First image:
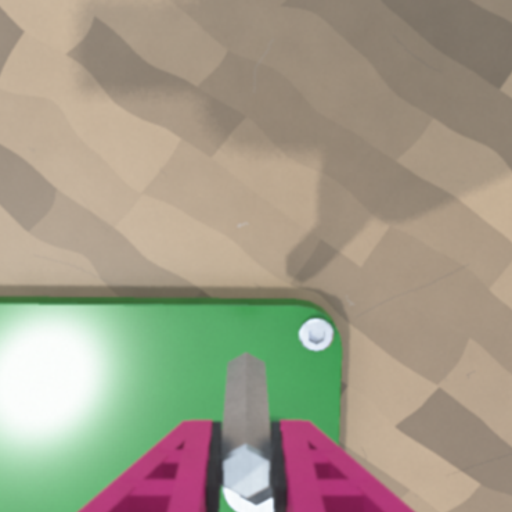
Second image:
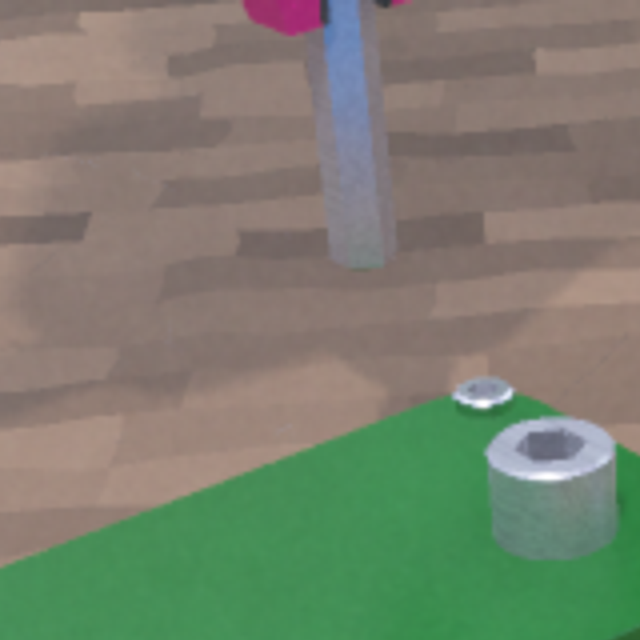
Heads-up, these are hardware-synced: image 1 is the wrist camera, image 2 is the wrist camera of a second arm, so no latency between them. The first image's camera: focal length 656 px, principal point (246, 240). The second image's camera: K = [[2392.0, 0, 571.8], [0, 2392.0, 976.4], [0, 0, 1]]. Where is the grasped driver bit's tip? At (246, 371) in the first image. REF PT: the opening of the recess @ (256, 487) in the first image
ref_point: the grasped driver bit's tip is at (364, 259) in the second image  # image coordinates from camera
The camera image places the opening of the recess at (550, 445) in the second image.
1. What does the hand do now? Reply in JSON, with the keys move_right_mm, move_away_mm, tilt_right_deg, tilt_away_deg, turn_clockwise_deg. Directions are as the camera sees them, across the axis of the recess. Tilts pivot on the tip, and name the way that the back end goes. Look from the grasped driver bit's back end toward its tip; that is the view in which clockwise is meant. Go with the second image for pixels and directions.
{"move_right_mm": 17.5, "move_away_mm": -22.1, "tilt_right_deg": 0, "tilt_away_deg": 0, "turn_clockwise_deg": 0}
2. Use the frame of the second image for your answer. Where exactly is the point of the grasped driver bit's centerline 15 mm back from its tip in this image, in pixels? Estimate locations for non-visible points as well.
(349, 116)
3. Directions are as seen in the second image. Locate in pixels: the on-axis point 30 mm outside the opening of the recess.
(533, 153)
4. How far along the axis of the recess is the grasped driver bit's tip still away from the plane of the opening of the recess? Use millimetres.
12 mm
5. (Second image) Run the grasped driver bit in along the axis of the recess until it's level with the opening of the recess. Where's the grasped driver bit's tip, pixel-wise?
(375, 363)
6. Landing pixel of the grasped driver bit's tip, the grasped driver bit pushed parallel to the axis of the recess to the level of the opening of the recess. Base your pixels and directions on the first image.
(246, 347)
